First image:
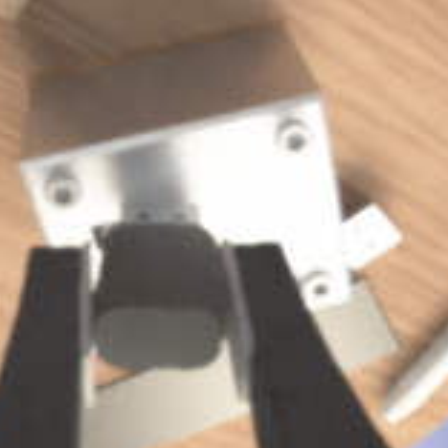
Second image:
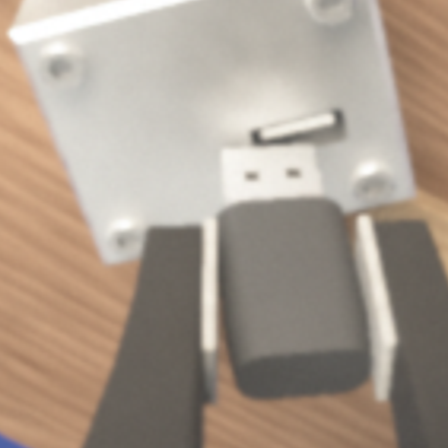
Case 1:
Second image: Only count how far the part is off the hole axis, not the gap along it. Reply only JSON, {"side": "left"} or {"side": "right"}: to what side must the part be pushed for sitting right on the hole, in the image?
{"side": "right"}

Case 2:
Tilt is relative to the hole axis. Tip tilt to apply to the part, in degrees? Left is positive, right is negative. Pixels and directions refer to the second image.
-3°

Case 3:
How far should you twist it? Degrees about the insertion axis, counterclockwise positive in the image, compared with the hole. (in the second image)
+14

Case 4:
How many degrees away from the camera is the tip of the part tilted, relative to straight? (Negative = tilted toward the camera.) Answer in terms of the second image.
-9°

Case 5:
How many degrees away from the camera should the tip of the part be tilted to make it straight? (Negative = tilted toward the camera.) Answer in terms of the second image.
9°

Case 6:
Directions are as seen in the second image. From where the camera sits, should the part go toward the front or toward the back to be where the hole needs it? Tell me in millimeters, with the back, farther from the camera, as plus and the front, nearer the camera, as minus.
-2.6 mm
